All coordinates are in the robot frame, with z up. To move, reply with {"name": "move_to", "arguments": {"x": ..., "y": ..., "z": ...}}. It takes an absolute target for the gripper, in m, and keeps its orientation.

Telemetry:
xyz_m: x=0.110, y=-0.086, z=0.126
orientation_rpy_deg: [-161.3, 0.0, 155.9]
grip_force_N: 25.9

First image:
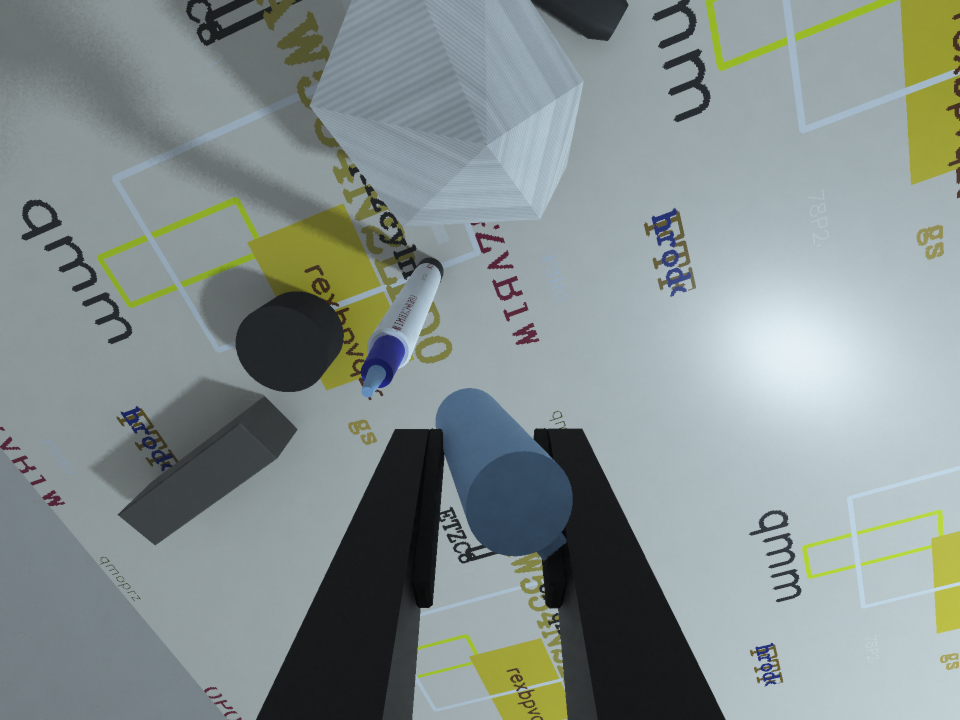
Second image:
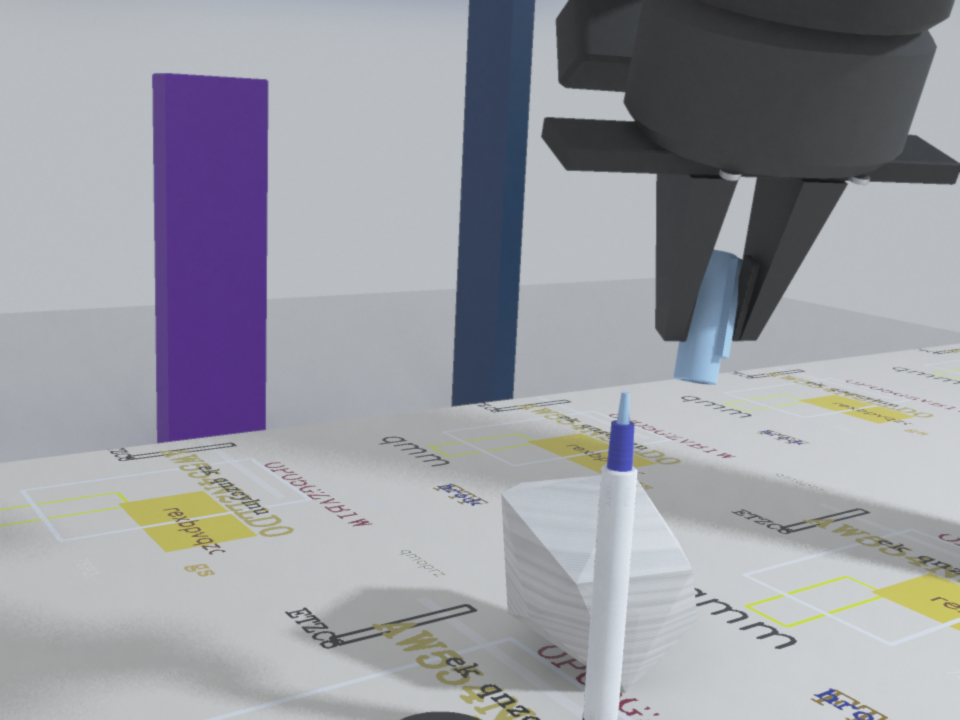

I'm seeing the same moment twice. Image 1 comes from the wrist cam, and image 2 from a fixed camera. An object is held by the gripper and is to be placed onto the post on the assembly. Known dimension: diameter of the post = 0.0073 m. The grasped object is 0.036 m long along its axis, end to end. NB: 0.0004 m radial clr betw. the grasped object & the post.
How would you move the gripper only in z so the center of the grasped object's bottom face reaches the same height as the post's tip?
{"name": "move_to", "arguments": {"x": 0.110, "y": -0.086, "z": 0.122}}

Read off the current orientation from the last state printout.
[-161.3, 0.0, 155.9]

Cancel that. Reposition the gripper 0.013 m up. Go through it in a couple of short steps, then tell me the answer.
Now at x=0.110, y=-0.086, z=0.126
Move by x=0.000, y=0.000, z=0.013
x: 0.110 + 0.000 = 0.110
y: -0.086 + 0.000 = -0.086
z: 0.126 + 0.013 = 0.139
Answer: {"name": "move_to", "arguments": {"x": 0.110, "y": -0.086, "z": 0.139}}
